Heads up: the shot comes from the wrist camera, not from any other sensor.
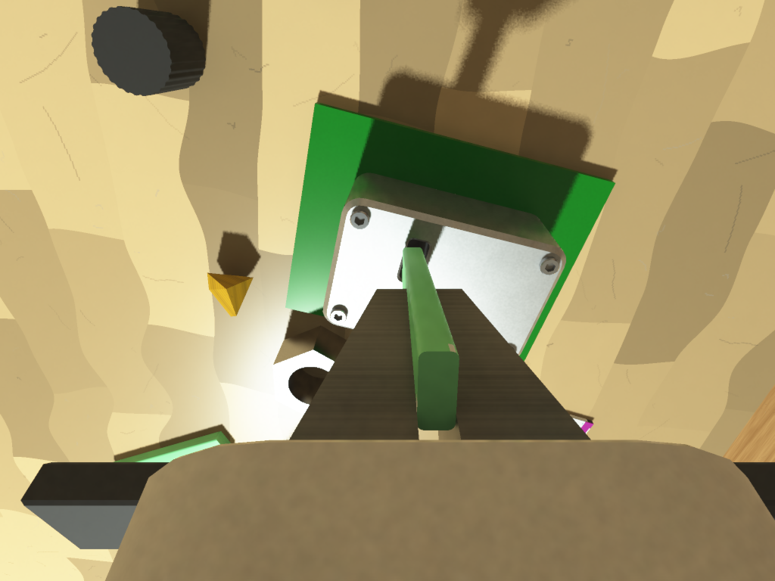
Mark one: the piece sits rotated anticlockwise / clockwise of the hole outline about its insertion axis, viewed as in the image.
anticlockwise
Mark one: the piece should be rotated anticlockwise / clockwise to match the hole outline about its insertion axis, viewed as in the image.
clockwise
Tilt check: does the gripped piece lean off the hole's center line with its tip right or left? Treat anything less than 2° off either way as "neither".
Left
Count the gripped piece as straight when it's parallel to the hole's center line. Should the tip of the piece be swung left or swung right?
It should be swung right.
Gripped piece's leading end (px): (412, 268)
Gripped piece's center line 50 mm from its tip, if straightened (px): (412, 386)
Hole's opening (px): (414, 262)
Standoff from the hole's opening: 3 mm
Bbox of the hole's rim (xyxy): [398, 239, 431, 284]
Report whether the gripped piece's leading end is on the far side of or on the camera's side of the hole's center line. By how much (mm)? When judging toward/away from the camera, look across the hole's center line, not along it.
Far side, 1 mm
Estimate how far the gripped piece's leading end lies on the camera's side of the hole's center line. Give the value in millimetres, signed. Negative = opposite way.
-1
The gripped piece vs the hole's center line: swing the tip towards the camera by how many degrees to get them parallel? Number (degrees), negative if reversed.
11
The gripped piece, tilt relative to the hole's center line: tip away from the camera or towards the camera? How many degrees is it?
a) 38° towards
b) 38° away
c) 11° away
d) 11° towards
c
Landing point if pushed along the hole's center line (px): (412, 264)
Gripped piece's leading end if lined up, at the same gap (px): (414, 266)
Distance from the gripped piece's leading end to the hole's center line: 1 mm
